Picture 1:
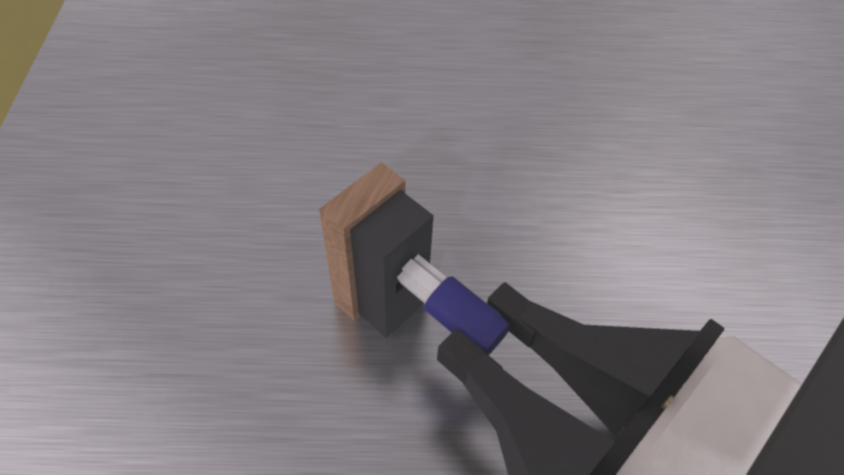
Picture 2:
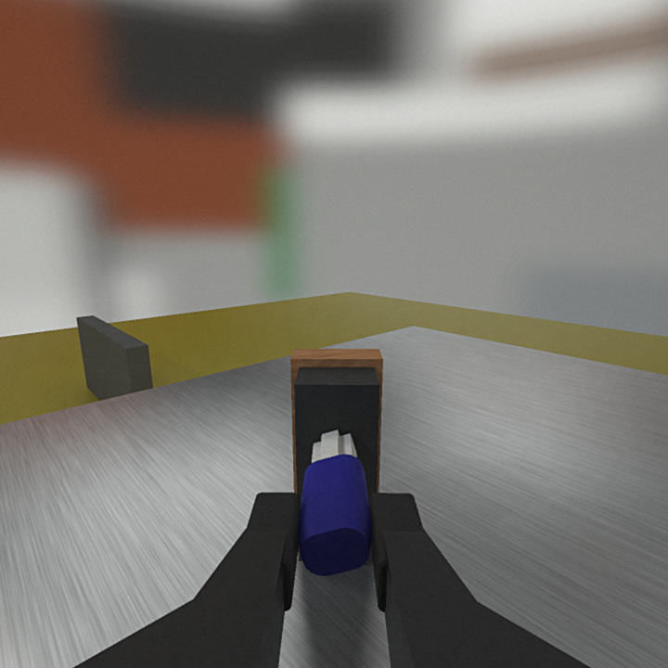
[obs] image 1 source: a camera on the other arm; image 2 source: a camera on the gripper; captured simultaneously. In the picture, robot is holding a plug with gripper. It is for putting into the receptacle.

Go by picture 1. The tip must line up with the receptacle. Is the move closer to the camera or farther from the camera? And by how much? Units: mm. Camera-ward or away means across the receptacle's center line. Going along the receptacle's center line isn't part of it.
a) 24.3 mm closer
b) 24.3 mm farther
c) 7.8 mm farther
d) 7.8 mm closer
c
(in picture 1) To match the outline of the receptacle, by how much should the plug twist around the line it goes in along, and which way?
Clockwise, 17°.
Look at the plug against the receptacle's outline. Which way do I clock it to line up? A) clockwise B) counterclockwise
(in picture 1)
A
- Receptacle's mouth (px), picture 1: (406, 279)
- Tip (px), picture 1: (409, 268)
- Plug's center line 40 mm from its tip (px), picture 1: (491, 336)
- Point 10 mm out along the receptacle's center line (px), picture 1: (425, 295)
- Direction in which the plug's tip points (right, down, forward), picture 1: [-0.73, -0.58, 0.37]
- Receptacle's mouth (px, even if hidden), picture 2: (334, 471)
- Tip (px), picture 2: (335, 447)
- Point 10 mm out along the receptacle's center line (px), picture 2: (334, 490)
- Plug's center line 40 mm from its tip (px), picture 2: (334, 542)
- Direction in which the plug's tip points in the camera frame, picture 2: [0.01, -0.25, 0.97]
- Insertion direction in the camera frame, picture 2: [0.01, -0.25, 0.97]
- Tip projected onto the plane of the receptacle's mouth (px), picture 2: (335, 446)
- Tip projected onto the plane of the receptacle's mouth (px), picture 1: (407, 267)
